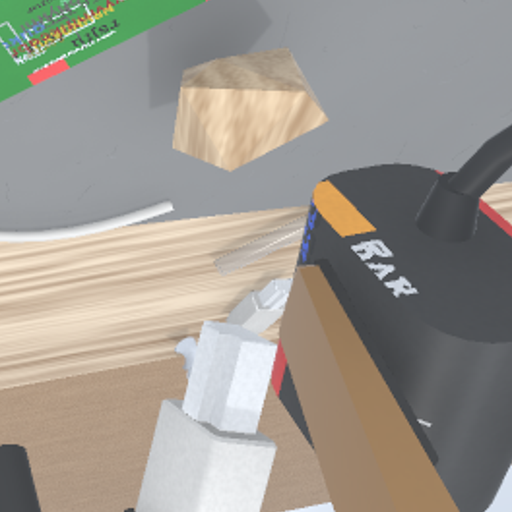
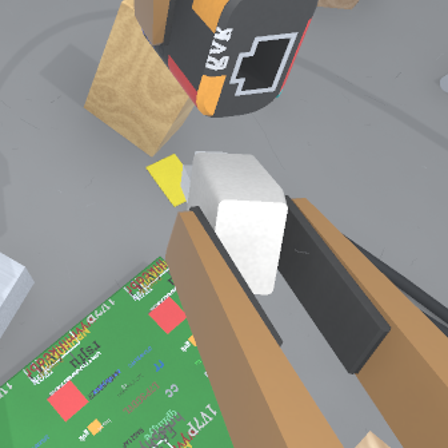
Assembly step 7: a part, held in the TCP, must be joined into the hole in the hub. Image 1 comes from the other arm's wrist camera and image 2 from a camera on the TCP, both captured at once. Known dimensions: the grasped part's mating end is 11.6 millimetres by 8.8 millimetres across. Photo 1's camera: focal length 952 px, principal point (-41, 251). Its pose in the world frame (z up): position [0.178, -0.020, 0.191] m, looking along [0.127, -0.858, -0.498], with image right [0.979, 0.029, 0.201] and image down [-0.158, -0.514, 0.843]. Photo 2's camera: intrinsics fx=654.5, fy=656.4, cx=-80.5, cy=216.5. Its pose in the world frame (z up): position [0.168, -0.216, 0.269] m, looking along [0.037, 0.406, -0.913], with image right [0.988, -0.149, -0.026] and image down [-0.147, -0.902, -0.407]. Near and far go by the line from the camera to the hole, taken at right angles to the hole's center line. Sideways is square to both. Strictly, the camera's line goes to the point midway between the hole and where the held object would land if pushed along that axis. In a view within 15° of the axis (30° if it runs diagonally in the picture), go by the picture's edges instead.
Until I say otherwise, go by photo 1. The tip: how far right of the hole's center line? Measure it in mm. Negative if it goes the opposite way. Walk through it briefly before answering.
Tip at (240, 332), hole at (379, 415)
Gap along the axis ≈ 5.0 mm
Pushed straight in, it lands at (244, 309)
Its miss has a component of 156.2 px left
Scale that way ≈ 7.23 px/mm
Offset = 156.2 / 7.23 = 21.6 mm
=> -21.6
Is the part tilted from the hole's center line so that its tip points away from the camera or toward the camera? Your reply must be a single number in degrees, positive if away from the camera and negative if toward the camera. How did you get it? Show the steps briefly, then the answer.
Tip at (240, 332)
30 mm back along its center line: (196, 504)
If it were straight, that would be at (217, 452)
The difference has a component of 73.6 px toward the camera
At about 4.52 px/mm, that's 73.6 / 4.52 = 16.3 mm
Its rear end leans asin(16.3 / 30) = 33° that way, so its tip points away from the camera
=> +33
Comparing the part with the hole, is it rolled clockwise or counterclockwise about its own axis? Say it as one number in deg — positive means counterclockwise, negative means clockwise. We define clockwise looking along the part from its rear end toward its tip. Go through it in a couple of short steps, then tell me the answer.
Across its tip, its midline runs from (216, 328) to (263, 335)
Matched to the hole, that would run from (216, 328) to (263, 335)
So it's rolled about 0°
=> 0
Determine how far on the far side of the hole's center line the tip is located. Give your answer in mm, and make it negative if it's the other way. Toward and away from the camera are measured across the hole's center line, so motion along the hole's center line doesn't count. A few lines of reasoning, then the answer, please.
Photo 1: tip at (240, 332), hole at (379, 415)
Photo 2: tip at (207, 176), hole at (265, 65)
Let g be the gap along the axis, d the offset away from photo 1's camera, and s the offset to the right in photo 1
s ≈ -21.6 mm
In photo 1 it looks -5.2 mm out along the axis: 0.71 g - 0.7 d - 0.07 s = -5.2
In photo 2 it looks 11.4 mm out along the axis: 0.72 g + 0.68 d + 0.1 s = 11.4
Solving: g = 5.0 mm, d = 14.7 mm
=> +14.7
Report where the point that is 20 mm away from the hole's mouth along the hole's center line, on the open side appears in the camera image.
(349, 503)
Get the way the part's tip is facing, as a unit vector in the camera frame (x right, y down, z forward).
[0.20, -0.97, -0.15]
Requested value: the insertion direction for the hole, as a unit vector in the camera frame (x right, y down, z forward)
[-0.04, -0.78, -0.62]
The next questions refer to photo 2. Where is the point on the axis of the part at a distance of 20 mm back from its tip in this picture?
(222, 204)
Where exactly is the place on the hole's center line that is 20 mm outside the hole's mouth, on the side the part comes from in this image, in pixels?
(319, 123)
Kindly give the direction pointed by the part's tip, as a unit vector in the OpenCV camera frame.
[0.25, -0.33, 0.91]
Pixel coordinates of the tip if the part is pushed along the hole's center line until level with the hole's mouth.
(198, 162)
